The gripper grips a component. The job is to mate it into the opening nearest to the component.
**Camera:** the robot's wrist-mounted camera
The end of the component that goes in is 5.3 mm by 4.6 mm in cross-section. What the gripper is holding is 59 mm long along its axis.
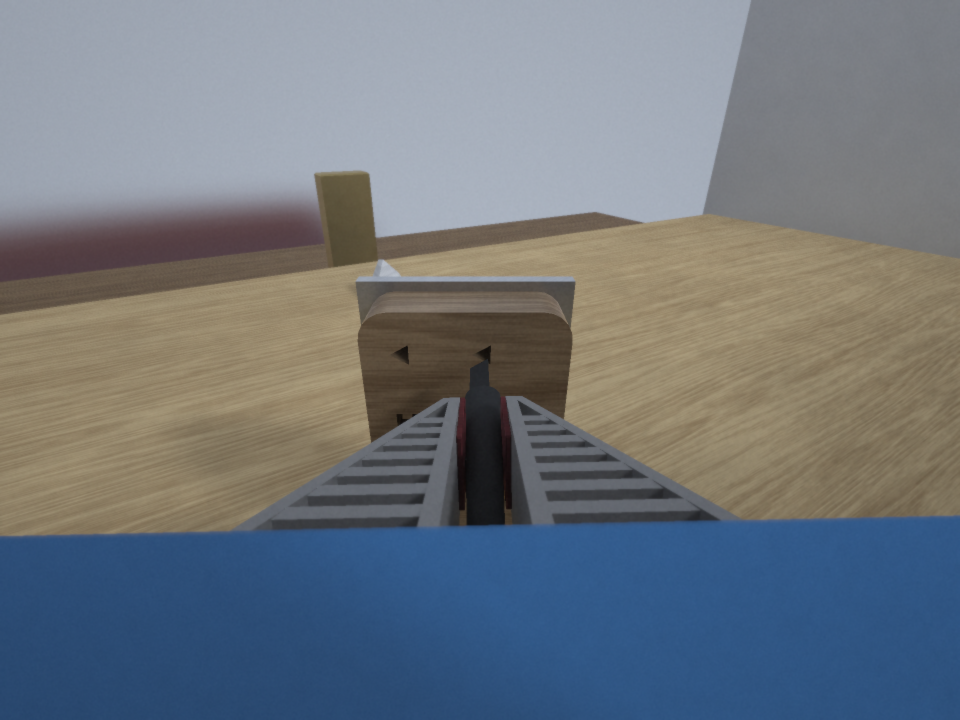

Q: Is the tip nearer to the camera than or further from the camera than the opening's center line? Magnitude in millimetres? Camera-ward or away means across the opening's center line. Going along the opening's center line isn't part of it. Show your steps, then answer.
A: Tip at x=482, y=367, opening at x=484, y=355
Gap along the axis ≈ 8.6 mm
Pushed straight in, it lands at x=481, y=352
Its miss has a component of 3.0 px nearer to the camera
Scale that way ≈ 3.3 px/mm
Offset = 3.0 / 3.3 = 0.9 mm
=> 0.9 mm nearer

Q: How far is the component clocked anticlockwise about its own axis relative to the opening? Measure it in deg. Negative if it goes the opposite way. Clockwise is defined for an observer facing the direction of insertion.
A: +2

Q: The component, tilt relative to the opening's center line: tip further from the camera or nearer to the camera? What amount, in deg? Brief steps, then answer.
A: If it were straight, the component would be seen about 29° from end-on
It's seen about 29° from end-on
Its rear end leans 29 - 29 = 0°
=> 0°

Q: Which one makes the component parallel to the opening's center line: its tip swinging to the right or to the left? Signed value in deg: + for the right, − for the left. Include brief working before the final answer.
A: Tip at x=482, y=367
30 mm back along its center line: x=483, y=443
If it were straight, that would be at x=485, y=442
The difference has a component of 1.2 px to the left
At about 5.15 px/mm, that's 1.2 / 5.15 = 0.2 mm
Its rear end leans asin(0.2 / 30) = 0° that way
=> 0

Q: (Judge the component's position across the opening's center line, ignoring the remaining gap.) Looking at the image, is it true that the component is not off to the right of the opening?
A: Yes

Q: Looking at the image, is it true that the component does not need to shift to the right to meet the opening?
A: No

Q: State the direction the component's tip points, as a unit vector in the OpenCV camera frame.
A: [-0.01, -0.47, 0.88]

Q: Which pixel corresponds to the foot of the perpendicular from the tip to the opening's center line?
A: x=485, y=370
